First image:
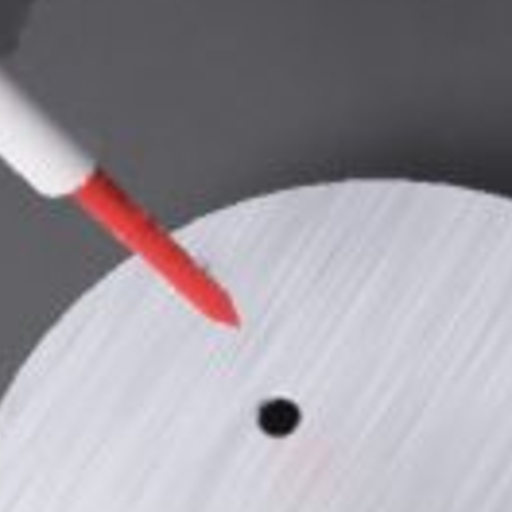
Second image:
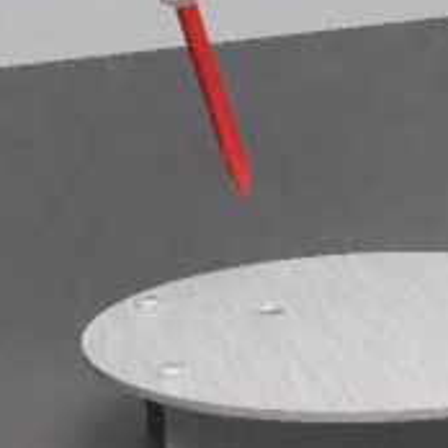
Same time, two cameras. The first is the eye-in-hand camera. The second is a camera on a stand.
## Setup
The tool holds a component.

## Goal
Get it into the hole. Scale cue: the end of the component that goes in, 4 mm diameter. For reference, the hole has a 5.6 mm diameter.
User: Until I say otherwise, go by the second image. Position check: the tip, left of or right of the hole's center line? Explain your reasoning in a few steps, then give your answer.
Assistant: Tip at [247, 197], hole at [269, 311]
Gap along the axis ≈ 20.7 mm
Pushed straight in, it lands at [253, 307]
Its miss has a component of 16.2 px left
Scale that way ≈ 5.43 px/mm
Offset = 16.2 / 5.43 = 3.0 mm
Answer: left
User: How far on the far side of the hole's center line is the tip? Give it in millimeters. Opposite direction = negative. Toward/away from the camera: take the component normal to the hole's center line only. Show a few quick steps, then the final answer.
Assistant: The second image: tip at [247, 197], hole at [269, 311]
The first image: tip at [239, 326], hole at [277, 415]
Let g be the gap along the axis, d the offset away from the second image's camera, and s the offset to the right in the second image
s ≈ -3.0 mm
In the second image it looks 20.9 mm out along the axis: 0.97 g + 0.26 d = 20.9
In the first image it looks 2.6 mm across the axis (right is positive): 0.96 d + 0.27 s = 2.6
Solving: g = 20.6 mm, d = 3.6 mm
Answer: 3.6
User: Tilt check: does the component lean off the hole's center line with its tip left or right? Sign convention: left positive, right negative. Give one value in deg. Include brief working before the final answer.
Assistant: Tip at [247, 197]
30 mm back along its center line: [197, 41]
If it were straight, that would be at [239, 32]
The difference has a component of 42.2 px left
At about 5.65 px/mm, that's 42.2 / 5.65 = 7.5 mm
Its top leans asin(7.5 / 30) = 14° that way, so its tip points right
Answer: -14
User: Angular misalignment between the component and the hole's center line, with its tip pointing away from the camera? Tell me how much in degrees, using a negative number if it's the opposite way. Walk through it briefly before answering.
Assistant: If it were straight, the component would be seen about 79° from end-on
It's seen about 76° from end-on
Its top leans 79 - 76 = 3° toward the camera, so its tip points away from the camera
Answer: 3
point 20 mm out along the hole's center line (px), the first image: [240, 365]
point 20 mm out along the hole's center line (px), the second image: [264, 204]
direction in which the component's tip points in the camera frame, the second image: [0.34, 0.89, 0.31]
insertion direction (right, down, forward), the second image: [0.09, 0.95, 0.31]
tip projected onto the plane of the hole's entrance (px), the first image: [277, 381]
